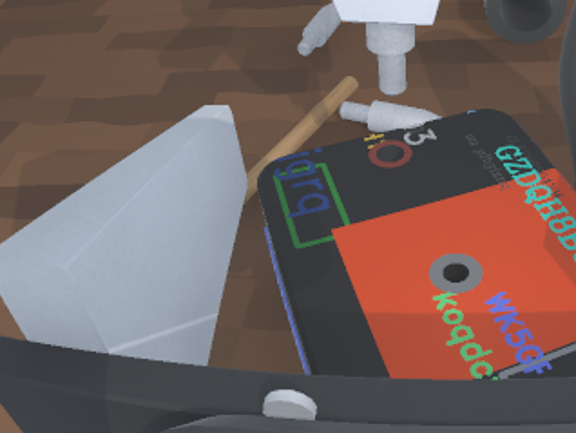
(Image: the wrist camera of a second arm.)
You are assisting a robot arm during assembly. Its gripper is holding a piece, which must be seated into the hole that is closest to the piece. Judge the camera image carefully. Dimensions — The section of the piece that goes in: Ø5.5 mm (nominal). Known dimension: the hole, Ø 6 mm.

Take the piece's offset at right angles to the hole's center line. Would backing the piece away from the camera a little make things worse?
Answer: Yes

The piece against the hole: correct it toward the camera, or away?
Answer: toward the camera

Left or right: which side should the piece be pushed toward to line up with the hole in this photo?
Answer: left

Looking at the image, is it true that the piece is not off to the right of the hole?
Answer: No
